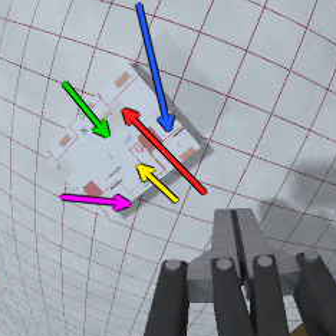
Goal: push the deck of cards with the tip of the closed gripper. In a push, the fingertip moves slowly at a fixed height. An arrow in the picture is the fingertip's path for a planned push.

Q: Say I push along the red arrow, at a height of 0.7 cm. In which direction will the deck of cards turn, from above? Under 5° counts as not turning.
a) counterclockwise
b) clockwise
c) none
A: a
